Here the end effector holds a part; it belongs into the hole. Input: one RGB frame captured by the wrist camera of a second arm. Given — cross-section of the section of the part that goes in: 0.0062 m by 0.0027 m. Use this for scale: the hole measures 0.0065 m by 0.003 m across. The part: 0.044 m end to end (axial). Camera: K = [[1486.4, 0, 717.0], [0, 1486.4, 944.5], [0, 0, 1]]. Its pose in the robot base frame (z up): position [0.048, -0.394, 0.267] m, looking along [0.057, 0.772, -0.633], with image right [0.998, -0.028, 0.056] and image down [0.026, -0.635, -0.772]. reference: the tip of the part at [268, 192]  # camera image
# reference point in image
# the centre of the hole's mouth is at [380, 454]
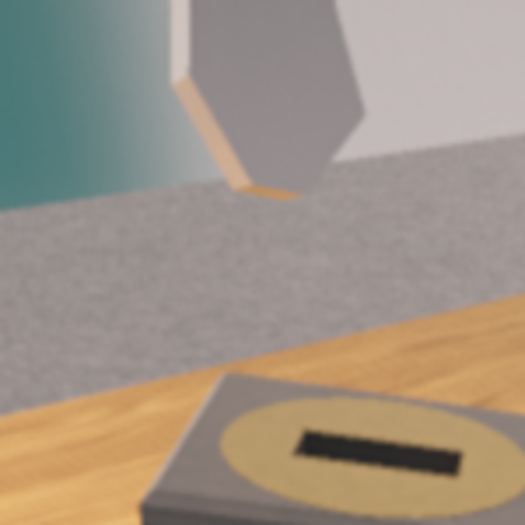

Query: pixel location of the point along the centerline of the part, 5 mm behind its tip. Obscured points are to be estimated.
[272, 36]
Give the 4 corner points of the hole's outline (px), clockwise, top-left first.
[303, 430], [464, 452], [458, 479], [291, 457]
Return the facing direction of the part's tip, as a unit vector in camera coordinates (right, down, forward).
[-0.12, 0.94, 0.32]
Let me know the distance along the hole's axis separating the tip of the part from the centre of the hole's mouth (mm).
9.1 mm
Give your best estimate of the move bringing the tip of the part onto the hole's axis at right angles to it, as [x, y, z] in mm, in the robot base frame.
[4.2, 0.0, -0.4]
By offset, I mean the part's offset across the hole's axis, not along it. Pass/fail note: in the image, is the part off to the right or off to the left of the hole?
Off to the left
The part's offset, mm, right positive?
-4.1 mm
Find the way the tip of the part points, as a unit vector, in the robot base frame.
[-0.08, -0.35, -0.93]
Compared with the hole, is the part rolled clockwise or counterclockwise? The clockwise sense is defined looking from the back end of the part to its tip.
Counterclockwise
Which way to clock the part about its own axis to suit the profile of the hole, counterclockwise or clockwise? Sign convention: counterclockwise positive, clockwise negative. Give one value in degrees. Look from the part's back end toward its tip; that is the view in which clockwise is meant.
-24.0
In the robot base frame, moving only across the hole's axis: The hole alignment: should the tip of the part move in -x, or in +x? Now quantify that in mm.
+x, 4.2 mm
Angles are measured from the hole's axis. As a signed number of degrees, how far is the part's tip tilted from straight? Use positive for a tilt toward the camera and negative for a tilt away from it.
+19.4°
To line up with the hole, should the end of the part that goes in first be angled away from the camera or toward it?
away
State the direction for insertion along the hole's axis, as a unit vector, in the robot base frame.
[-0.11, -0.02, -0.99]
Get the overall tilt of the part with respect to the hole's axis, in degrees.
19.5°
